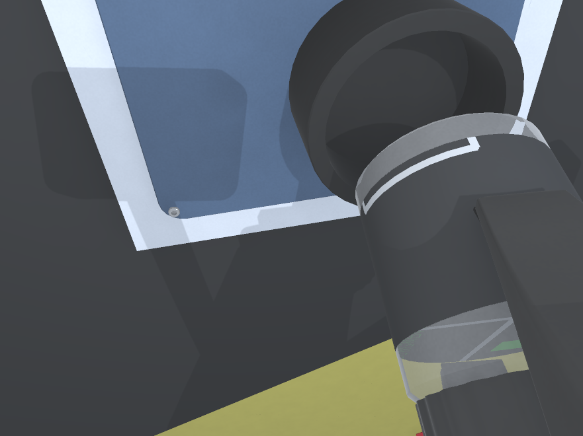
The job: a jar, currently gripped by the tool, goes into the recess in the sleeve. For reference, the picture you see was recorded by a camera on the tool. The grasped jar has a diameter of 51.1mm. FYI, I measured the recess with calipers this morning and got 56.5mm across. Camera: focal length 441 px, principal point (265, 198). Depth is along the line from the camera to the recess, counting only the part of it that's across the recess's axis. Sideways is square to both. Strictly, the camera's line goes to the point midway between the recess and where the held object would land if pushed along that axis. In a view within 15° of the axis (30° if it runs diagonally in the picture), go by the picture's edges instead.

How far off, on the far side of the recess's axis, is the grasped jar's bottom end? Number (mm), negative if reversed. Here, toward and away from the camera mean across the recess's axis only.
7
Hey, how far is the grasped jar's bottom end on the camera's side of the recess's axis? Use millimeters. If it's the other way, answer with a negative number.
-7
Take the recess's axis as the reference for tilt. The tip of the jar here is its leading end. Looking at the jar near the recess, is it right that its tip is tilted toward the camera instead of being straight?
Yes
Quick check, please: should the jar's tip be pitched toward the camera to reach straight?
No
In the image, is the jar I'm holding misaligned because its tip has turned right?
Yes
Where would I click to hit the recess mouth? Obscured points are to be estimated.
(415, 124)
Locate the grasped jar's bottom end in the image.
(442, 171)
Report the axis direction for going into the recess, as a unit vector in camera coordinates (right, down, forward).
[-0.13, -0.60, 0.79]
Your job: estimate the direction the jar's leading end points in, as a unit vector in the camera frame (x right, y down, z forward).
[-0.10, -0.83, 0.56]
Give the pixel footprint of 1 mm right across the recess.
3.5
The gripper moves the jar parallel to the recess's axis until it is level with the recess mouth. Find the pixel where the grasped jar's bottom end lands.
(418, 142)
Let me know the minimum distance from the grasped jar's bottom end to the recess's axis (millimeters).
7 mm
